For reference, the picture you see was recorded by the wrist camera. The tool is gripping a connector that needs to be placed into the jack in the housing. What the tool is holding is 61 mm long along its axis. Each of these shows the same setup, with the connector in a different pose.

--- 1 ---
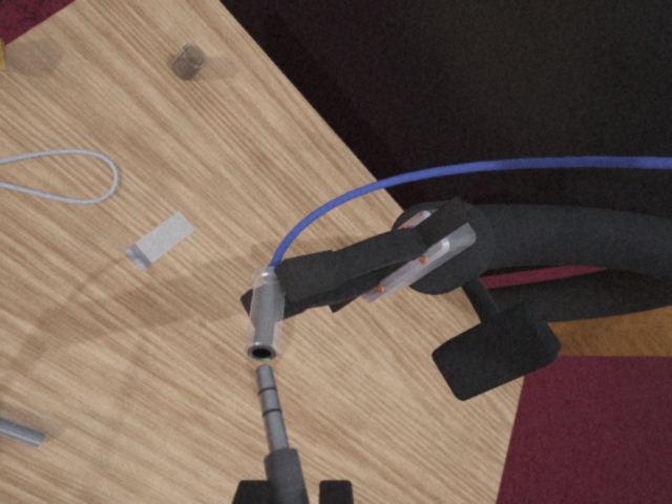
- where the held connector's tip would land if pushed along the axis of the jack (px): [265, 347]
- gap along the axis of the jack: 8.3 mm

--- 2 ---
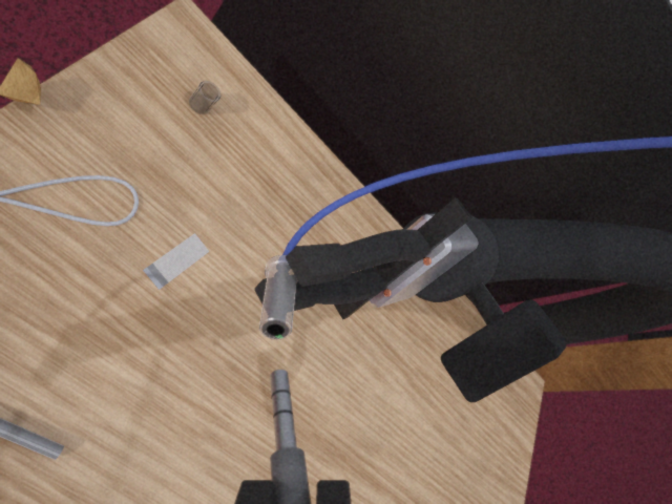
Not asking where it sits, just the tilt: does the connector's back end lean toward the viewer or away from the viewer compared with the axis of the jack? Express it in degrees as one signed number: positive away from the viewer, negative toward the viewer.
-2
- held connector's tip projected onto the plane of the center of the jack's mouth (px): [283, 328]
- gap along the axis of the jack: 19.8 mm

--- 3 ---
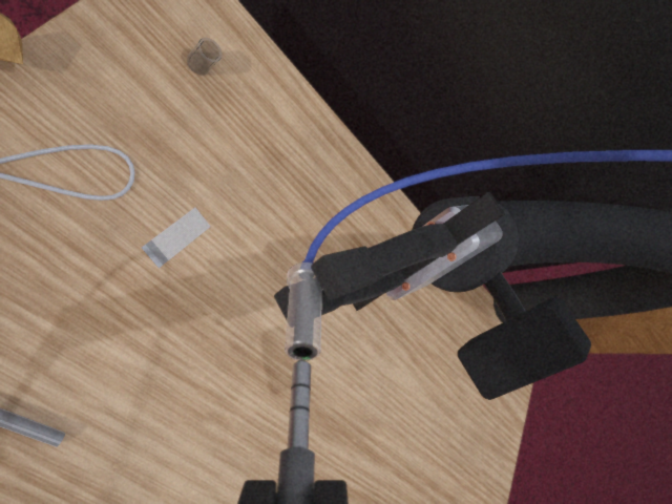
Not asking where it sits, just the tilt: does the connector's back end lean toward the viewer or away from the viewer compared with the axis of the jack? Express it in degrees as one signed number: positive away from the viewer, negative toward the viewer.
0
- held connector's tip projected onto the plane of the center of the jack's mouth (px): [302, 352]
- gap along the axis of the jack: 4.6 mm

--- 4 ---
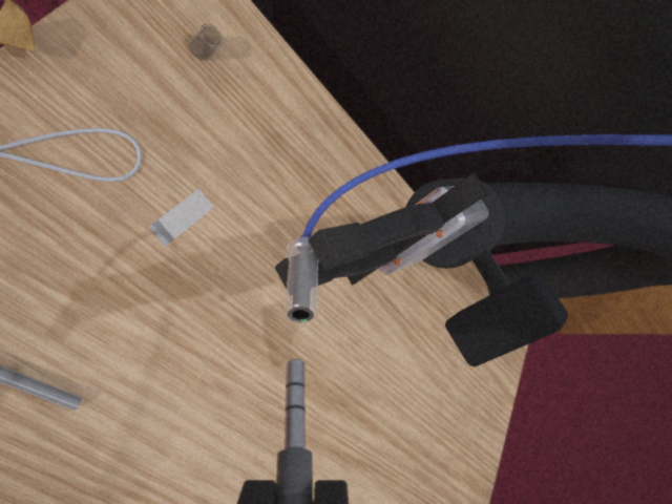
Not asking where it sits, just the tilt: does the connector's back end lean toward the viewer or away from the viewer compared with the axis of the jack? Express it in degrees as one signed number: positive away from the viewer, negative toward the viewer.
0
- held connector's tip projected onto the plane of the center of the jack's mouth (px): [299, 299]
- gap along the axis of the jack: 25.9 mm

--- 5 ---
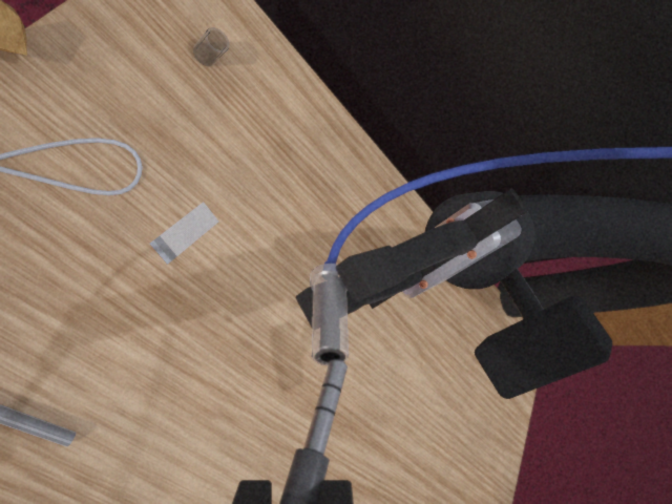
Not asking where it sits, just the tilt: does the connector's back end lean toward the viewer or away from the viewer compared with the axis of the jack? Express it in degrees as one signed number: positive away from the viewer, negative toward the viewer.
5
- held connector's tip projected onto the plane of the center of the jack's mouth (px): [338, 355]
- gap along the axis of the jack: 2.5 mm

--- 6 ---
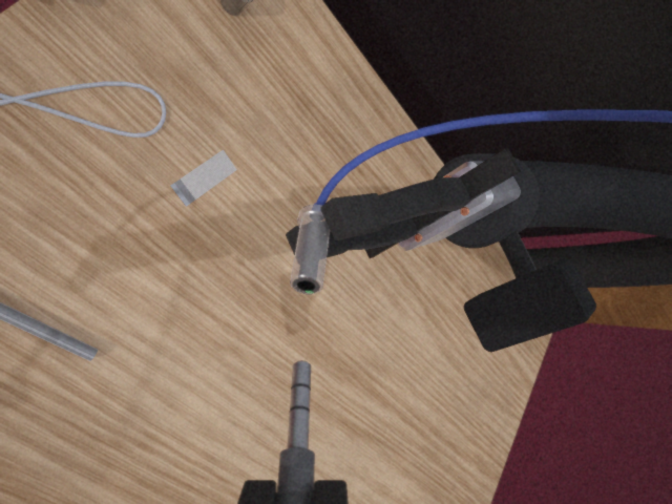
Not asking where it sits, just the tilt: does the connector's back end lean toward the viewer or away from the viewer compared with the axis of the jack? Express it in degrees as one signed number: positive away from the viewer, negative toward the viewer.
-6
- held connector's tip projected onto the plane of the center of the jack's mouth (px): [312, 291]
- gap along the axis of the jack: 29.6 mm

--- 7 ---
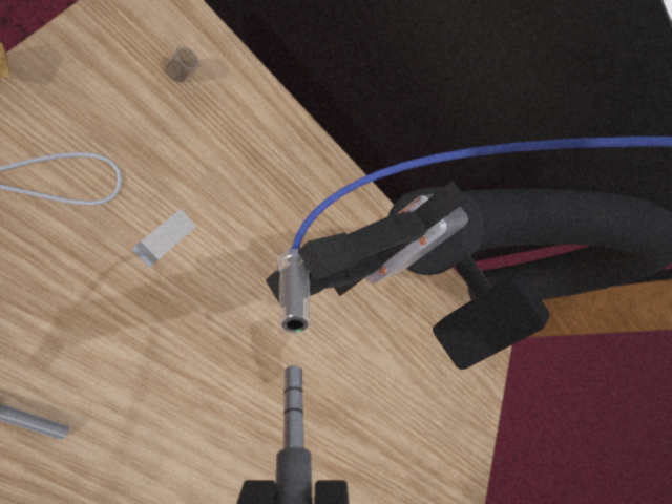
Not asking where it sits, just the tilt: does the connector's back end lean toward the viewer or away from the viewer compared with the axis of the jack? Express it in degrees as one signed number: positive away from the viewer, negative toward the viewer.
-4
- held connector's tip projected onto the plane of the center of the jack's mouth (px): [292, 310]
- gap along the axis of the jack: 25.2 mm
